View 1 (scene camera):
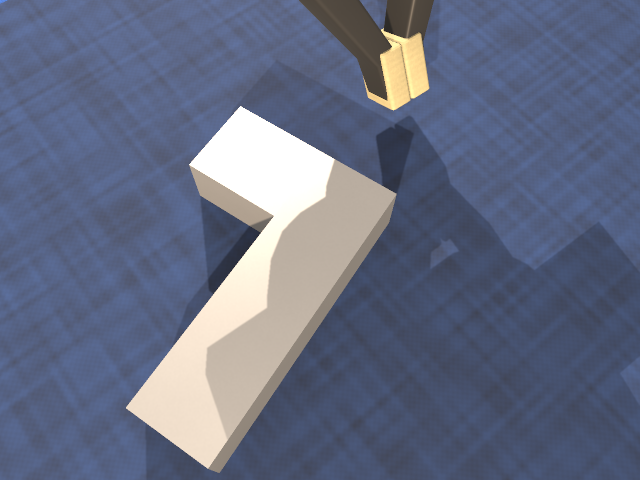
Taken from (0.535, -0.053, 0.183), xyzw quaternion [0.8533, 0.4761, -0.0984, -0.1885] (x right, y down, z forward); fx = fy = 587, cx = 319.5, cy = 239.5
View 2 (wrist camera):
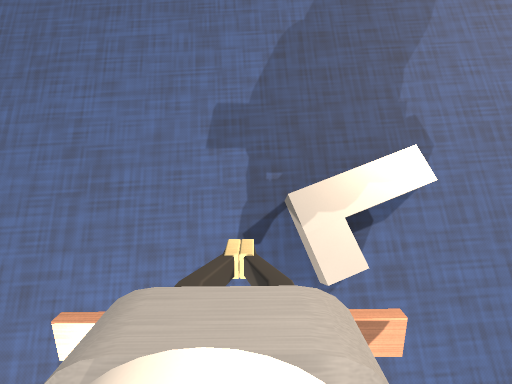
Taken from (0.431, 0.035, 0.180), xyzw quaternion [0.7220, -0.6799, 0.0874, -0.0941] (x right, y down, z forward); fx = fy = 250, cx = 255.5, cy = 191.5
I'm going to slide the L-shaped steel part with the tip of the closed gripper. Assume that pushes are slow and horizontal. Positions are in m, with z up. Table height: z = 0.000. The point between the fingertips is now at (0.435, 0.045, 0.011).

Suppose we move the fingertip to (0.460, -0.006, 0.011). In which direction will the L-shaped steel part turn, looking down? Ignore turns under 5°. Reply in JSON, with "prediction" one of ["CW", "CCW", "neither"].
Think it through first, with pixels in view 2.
The push goes from (241, 250) to (318, 217).
In view 2, it goes mostly right.
The center of mass is at (351, 205).
The push's line passes through the center of mass.
Pushing right, through the center of mass, slides it with almost no turn.
Answer: {"prediction": "neither"}
